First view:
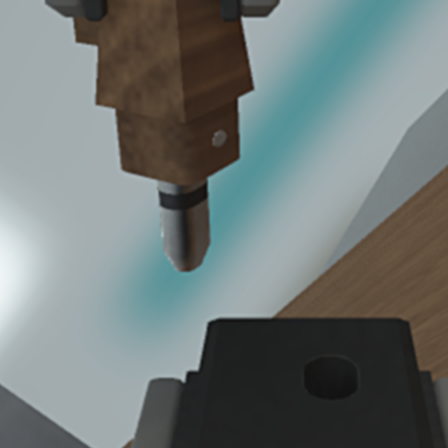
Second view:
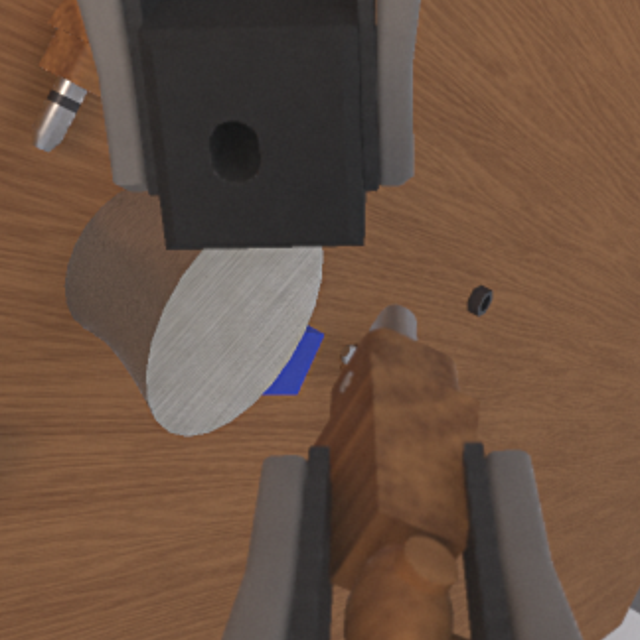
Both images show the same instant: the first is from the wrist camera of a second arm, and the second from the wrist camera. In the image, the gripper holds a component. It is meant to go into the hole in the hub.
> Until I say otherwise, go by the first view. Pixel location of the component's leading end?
(188, 265)
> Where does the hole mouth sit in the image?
(331, 376)
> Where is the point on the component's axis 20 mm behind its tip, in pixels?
(179, 138)
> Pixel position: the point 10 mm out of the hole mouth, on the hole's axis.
(332, 306)
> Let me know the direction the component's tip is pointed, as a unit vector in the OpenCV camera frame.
[0.00, 0.90, 0.43]
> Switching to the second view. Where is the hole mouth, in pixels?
(234, 152)
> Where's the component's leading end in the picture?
(392, 317)
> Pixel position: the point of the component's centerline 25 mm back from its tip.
(394, 420)
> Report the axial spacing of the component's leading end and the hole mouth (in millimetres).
1.7
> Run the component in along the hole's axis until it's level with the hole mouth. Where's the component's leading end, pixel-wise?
(392, 311)
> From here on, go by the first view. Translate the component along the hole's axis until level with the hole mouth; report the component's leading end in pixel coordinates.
(189, 274)
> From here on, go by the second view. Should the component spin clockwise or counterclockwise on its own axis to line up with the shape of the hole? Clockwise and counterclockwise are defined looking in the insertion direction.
counterclockwise
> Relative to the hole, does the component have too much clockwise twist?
Yes.
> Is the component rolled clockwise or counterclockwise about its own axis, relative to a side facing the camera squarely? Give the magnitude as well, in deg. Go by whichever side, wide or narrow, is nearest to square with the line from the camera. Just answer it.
29 deg clockwise
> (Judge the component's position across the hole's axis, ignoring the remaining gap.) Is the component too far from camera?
Yes
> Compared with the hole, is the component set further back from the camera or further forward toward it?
Further back
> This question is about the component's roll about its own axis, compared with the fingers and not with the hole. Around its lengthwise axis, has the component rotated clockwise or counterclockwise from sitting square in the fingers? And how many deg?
29 deg clockwise
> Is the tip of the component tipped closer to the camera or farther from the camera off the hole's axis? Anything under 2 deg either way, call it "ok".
ok
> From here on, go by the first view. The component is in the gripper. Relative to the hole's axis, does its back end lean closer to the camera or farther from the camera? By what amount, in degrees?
0 deg
